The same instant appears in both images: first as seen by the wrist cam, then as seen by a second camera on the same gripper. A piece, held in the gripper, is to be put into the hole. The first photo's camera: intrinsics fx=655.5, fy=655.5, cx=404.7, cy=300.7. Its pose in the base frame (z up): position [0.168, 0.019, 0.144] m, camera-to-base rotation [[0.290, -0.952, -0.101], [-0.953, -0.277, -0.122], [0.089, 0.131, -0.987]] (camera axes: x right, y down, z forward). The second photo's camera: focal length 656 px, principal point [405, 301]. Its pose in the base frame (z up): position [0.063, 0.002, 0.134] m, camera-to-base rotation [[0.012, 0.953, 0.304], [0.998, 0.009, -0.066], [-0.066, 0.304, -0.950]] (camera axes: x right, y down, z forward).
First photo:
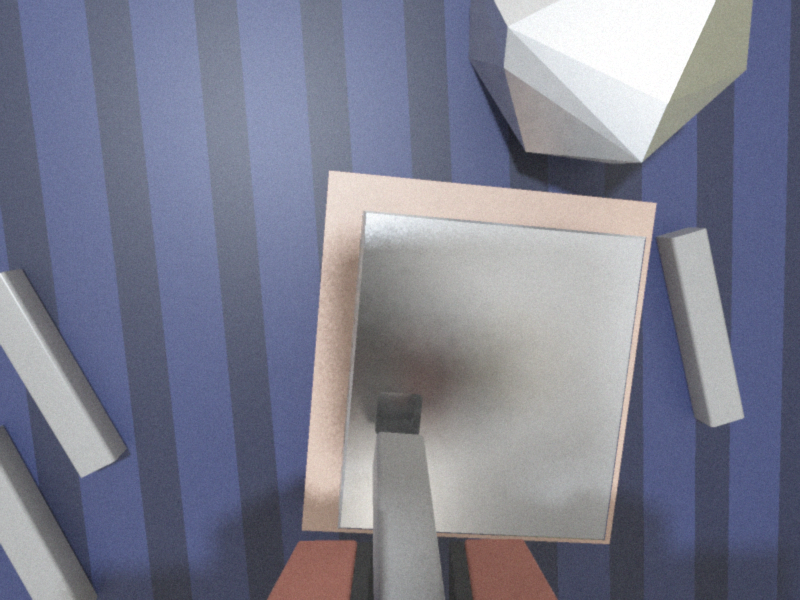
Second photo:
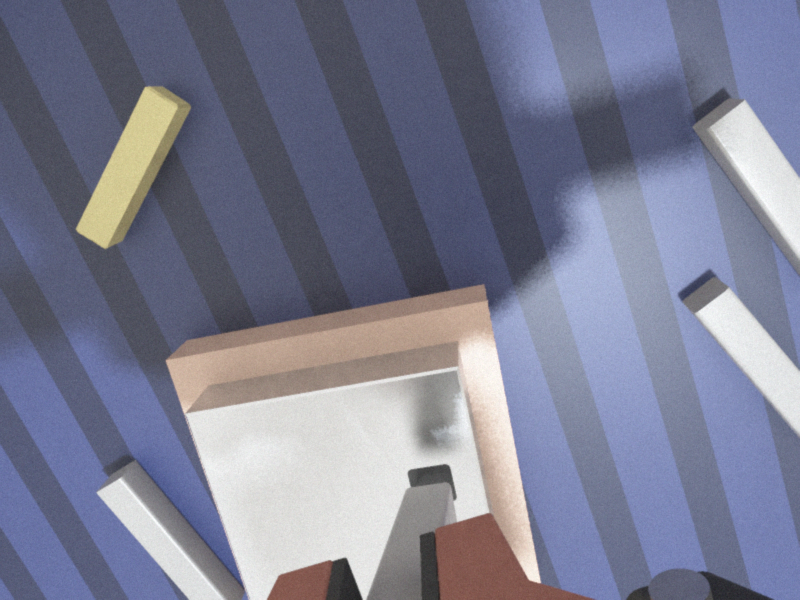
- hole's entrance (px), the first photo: [398, 414]
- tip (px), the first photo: [398, 453]
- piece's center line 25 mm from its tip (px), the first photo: [405, 566]
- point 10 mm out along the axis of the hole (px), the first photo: [403, 432]
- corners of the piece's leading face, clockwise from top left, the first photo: [376, 431], [424, 435], [418, 474], [371, 471]
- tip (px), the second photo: [431, 508]
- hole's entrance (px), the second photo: [432, 485]
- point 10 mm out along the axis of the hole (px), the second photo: [430, 517]
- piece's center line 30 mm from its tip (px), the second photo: [413, 588]
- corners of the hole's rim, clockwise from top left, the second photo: [406, 469], [449, 463], [457, 500], [415, 507]
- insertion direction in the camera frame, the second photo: [0.07, -0.30, 0.95]
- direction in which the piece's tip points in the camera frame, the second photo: [0.11, -0.03, 0.99]
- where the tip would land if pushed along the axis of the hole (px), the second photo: [432, 470]
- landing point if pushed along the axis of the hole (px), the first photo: [393, 430]
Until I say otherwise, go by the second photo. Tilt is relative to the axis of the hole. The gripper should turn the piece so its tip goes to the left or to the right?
So the tip goes to the left.
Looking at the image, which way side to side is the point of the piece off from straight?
Right
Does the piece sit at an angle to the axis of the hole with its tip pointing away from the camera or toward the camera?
away
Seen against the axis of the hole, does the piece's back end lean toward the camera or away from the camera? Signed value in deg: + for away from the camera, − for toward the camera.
-16
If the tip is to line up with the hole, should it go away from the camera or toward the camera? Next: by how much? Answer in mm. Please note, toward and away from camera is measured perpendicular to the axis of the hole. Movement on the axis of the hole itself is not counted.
away, 3.2 mm
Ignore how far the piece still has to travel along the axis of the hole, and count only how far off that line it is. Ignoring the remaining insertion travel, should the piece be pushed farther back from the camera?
Yes.
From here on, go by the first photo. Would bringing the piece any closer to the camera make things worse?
No
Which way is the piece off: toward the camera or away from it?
Away from the camera, 2.7 mm.
